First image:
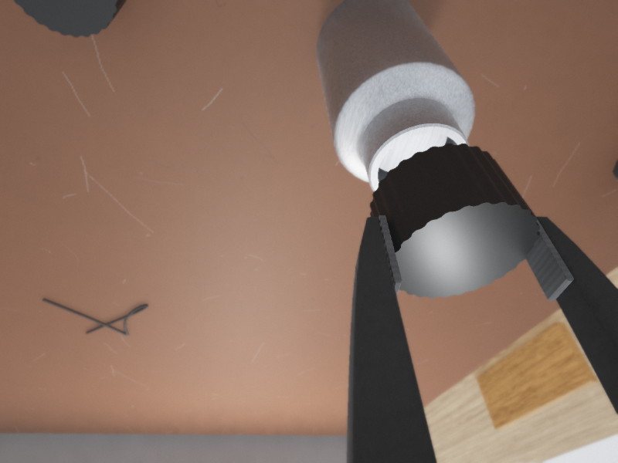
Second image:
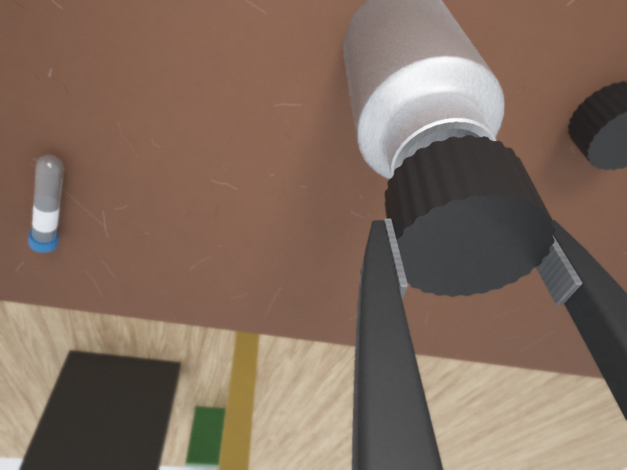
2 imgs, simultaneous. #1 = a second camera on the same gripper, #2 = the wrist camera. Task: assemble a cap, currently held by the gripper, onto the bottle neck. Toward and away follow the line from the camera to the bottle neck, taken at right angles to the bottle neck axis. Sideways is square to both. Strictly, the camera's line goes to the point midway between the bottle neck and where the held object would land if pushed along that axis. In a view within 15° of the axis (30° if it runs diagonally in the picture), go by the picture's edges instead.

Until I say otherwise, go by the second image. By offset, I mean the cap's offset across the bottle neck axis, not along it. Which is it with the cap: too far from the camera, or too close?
Too close to the camera, 0.9 mm.

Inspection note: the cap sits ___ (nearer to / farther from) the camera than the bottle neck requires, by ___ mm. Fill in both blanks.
Nearer to, 0.9 mm

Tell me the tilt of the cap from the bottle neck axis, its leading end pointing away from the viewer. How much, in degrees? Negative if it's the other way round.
+2

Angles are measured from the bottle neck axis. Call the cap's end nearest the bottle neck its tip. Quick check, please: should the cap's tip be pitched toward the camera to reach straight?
Yes

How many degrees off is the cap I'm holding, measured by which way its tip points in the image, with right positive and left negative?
2°
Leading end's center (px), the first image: (433, 197)
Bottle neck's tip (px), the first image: (419, 169)
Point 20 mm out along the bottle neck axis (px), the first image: (434, 204)
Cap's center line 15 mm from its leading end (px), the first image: (448, 227)
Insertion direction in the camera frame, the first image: [-0.07, -0.74, 0.67]
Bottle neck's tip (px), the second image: (443, 166)
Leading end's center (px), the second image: (451, 193)
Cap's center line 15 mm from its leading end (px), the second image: (461, 223)
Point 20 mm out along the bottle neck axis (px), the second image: (457, 201)
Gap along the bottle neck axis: 16.0 mm
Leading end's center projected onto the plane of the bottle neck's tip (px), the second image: (441, 165)
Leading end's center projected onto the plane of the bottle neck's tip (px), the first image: (421, 170)
